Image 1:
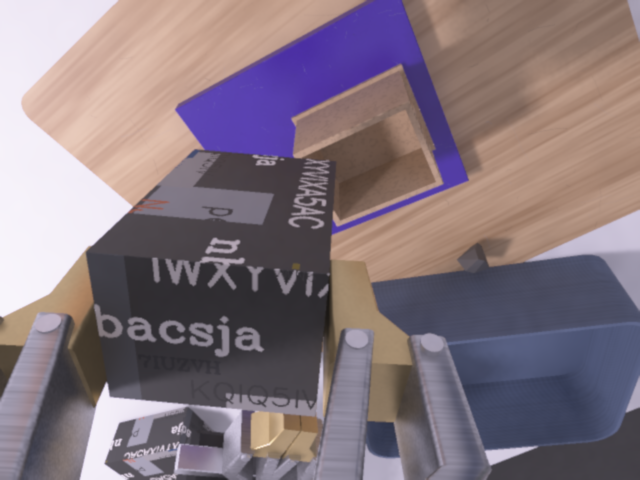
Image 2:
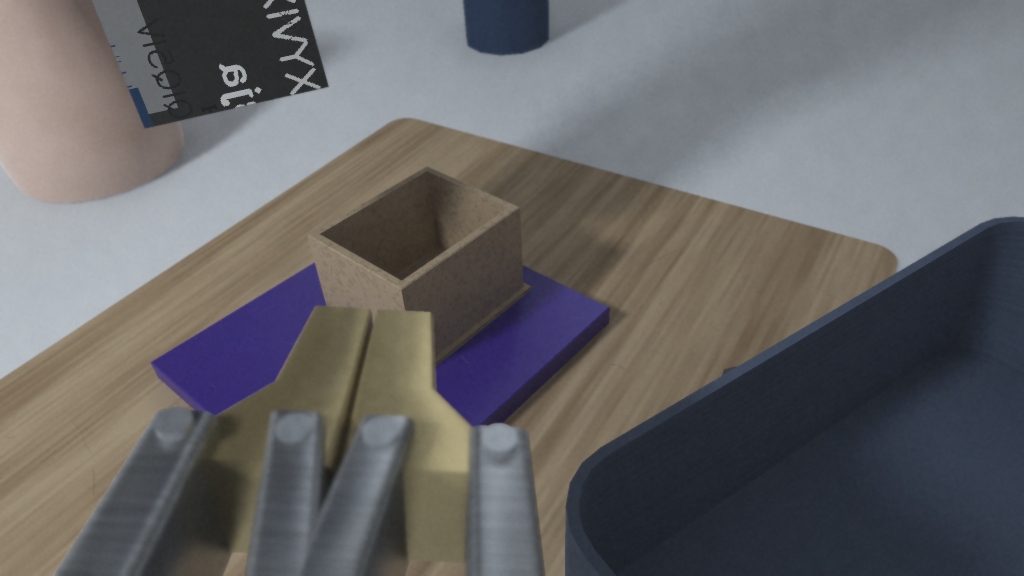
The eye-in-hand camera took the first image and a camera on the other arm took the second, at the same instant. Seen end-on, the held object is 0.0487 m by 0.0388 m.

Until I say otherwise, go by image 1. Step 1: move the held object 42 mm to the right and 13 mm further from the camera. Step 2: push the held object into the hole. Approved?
Not yet. Tilt the held object's back end 2 degrees to the right and 13 degrees further from the camera, pivoting on its tip. Turn it 31 degrees anticlockwise, as seen from its back end. Then make that move, and push it straight in.

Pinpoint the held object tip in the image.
(264, 207)

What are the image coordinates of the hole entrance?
(370, 169)

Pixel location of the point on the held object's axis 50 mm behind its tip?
(234, 279)

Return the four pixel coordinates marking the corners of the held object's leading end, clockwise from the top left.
(194, 148), (336, 161), (327, 260), (199, 249)

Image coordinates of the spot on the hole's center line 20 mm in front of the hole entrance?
(373, 194)

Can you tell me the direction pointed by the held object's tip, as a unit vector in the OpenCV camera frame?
[0.05, -0.44, 0.90]

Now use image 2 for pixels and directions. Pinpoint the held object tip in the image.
(240, 93)

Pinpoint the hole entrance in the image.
(415, 220)

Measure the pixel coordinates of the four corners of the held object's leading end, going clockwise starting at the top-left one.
(162, 98), (319, 64), (329, 87), (144, 128)

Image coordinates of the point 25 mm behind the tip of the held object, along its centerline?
(210, 2)

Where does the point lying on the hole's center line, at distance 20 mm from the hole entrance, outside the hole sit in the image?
(407, 168)

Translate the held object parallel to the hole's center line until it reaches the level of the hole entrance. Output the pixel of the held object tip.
(282, 231)

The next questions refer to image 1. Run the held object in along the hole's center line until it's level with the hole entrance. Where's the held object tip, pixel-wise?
(275, 143)

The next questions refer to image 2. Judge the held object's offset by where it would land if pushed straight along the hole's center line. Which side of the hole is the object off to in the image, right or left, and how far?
Left, 44 mm
